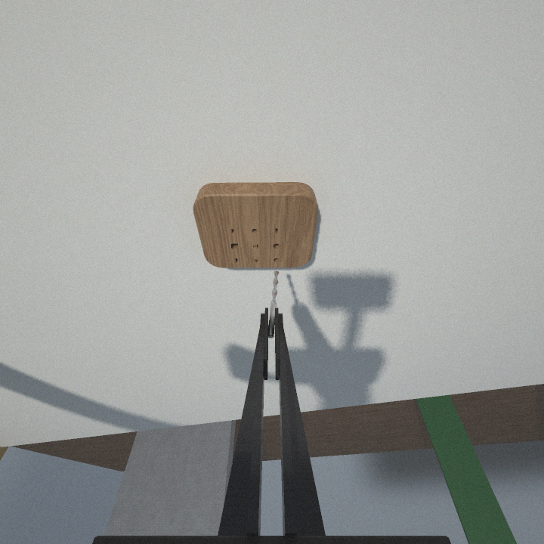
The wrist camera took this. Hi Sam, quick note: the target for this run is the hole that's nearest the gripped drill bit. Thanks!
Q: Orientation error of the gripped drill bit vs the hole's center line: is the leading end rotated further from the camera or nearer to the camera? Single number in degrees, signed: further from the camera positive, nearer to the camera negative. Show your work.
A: If it were straight, the gripped drill bit would be seen about 45° from end-on
It's seen about 48° from end-on
Its rear end leans 48 - 45 = 3° further from the camera, so its leading end points nearer to the camera
=> -3
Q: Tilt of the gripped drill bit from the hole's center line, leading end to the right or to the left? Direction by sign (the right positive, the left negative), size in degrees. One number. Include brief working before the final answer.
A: Leading end at [276, 271]
30 mm back along its center line: [273, 308]
If it were straight, that would be at [277, 307]
The difference has a component of 4.1 px to the left
At about 1.66 px/mm, that's 4.1 / 1.66 = 2.5 mm
Its rear end leans asin(2.5 / 30) = 5° that way, so its leading end points to the right
=> 5
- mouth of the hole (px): [276, 260]
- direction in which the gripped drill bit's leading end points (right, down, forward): [0.08, -0.74, 0.67]
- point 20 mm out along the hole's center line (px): [276, 281]
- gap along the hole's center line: 11.2 mm
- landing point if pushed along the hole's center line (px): [276, 260]
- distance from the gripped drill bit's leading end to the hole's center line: 0.1 mm
